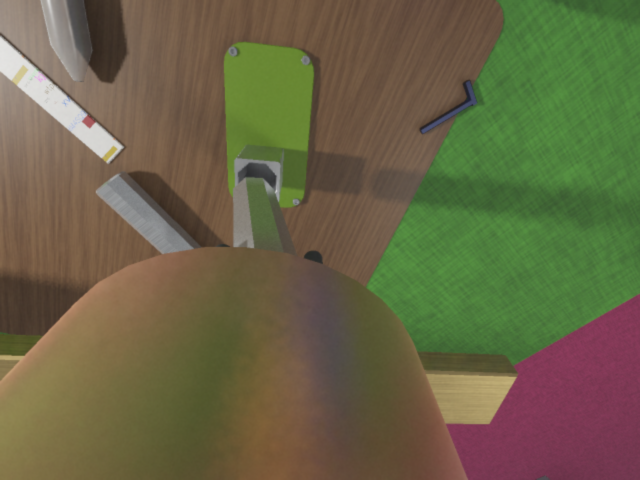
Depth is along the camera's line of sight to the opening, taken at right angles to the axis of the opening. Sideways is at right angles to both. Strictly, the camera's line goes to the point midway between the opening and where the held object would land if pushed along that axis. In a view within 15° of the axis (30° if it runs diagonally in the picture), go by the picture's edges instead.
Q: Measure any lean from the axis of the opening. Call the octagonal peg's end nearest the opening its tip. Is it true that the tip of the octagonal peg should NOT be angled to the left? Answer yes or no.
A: yes
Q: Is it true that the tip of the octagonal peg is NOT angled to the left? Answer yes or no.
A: no
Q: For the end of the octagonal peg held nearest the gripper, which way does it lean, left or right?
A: right
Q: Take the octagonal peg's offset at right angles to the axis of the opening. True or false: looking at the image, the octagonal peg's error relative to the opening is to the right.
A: True
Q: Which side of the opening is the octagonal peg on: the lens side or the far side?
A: the far side
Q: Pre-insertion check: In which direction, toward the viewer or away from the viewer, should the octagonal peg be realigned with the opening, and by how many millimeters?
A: Toward the viewer, 2.3 mm
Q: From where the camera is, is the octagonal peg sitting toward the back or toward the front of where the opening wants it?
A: back
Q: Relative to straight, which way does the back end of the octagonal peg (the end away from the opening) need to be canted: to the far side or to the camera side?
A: Far side
